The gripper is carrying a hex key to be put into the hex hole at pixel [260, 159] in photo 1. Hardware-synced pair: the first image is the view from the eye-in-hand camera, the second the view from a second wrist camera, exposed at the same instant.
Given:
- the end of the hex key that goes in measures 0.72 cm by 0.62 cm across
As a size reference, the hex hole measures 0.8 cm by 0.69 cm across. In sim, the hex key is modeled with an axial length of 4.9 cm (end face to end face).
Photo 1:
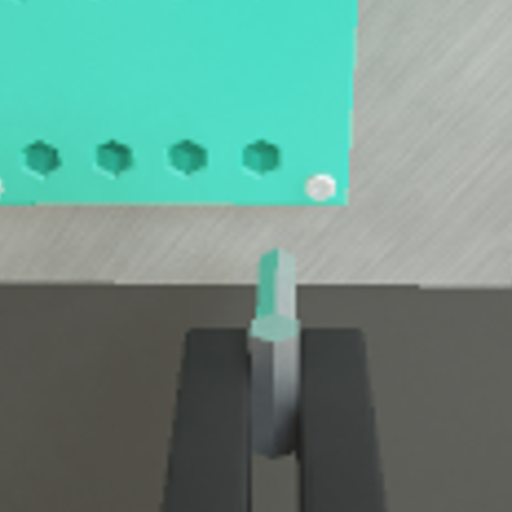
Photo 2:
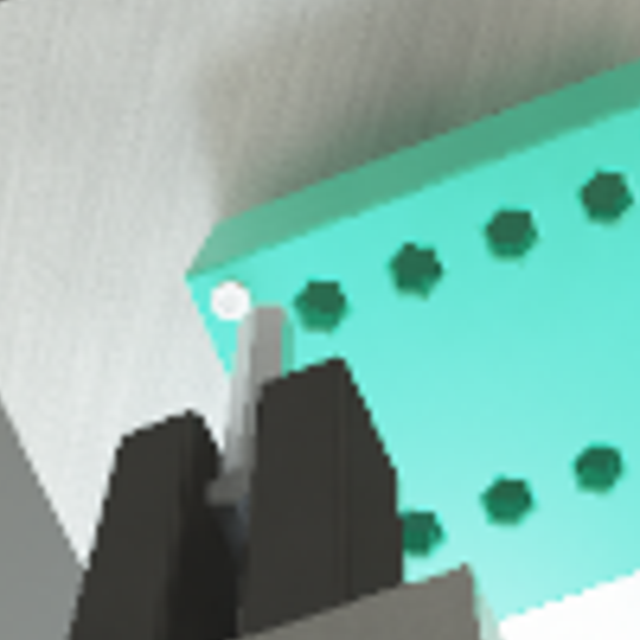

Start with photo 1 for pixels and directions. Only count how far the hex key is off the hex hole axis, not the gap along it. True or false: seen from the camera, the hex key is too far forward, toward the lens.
False

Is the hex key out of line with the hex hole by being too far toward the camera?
No

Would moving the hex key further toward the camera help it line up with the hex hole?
Yes

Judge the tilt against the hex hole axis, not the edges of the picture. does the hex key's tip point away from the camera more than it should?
yes

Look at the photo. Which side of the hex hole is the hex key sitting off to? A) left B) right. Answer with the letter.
B

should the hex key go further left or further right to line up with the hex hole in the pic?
further left
